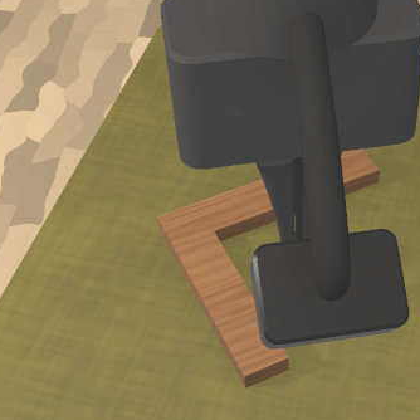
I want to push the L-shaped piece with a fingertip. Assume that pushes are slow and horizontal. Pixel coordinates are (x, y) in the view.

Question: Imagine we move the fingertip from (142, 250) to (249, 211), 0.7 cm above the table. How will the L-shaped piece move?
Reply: It slides, and turns clockwise by about 30° (seen from above).
